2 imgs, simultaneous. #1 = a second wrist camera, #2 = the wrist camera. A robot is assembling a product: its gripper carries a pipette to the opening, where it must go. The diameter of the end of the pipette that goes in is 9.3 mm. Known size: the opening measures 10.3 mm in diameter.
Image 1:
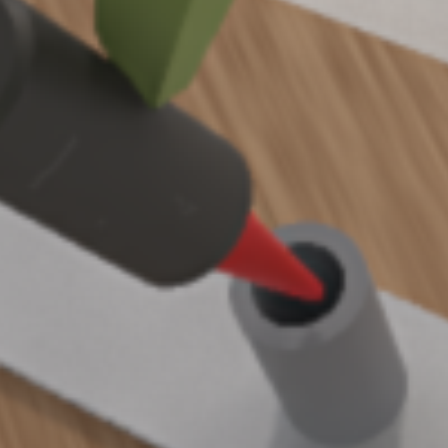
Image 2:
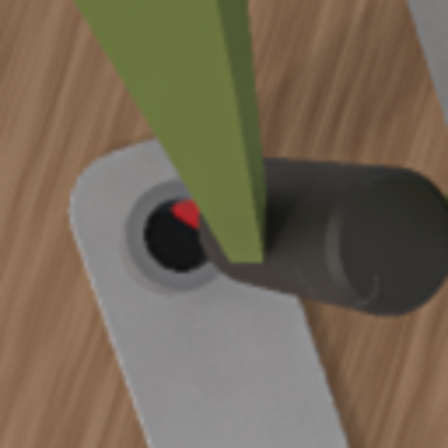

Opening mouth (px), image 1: (297, 284)
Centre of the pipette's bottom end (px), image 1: (315, 292)
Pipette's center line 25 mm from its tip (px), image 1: (185, 212)
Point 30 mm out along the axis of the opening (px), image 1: (232, 139)
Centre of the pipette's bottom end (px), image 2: (179, 209)
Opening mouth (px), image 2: (181, 235)
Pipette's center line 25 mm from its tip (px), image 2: (255, 221)
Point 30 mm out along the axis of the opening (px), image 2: (198, 219)
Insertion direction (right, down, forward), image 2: [-0.21, -0.06, 0.98]
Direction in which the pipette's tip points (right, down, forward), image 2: [-0.49, -0.18, 0.85]
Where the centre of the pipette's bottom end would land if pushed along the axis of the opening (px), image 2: (178, 210)
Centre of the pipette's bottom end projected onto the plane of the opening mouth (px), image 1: (320, 302)

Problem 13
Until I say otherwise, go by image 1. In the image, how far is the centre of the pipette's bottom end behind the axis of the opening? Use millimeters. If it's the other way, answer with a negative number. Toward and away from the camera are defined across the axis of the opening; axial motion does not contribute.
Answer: -3.1

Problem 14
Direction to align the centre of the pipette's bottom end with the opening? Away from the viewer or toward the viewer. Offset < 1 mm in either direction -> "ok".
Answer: Away

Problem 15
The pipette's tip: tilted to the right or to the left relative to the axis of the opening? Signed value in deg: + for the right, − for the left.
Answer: 19

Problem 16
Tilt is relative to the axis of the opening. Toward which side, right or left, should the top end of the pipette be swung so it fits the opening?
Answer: right

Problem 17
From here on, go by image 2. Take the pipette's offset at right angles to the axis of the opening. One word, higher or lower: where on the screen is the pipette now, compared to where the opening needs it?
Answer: higher

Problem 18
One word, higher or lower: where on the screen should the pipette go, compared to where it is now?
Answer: lower

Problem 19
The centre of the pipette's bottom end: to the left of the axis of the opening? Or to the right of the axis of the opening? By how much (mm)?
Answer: Left, 0.3 mm
